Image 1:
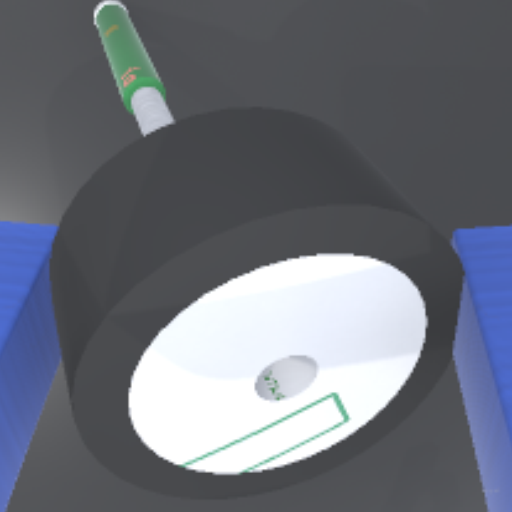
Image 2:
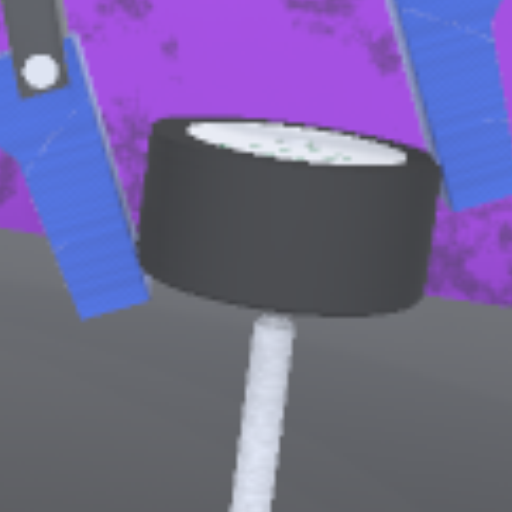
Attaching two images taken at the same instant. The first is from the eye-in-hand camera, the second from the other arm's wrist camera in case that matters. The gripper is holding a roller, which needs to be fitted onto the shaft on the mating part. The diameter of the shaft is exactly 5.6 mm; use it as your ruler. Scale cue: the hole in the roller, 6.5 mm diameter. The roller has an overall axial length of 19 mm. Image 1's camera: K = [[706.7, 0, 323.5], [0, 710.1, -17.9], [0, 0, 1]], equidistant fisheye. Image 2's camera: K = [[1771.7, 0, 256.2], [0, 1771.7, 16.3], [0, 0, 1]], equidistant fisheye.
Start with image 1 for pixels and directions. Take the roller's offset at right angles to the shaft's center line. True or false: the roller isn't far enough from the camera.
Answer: True
